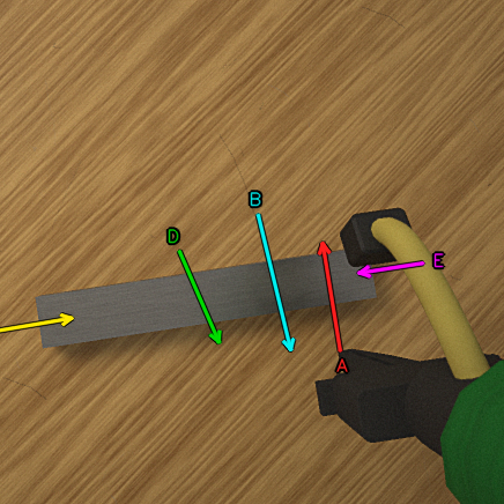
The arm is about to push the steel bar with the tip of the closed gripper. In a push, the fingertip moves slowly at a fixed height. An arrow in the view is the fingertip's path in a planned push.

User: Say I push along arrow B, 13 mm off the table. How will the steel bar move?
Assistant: It slides, and turns clockwise by about 30° (seen from above).
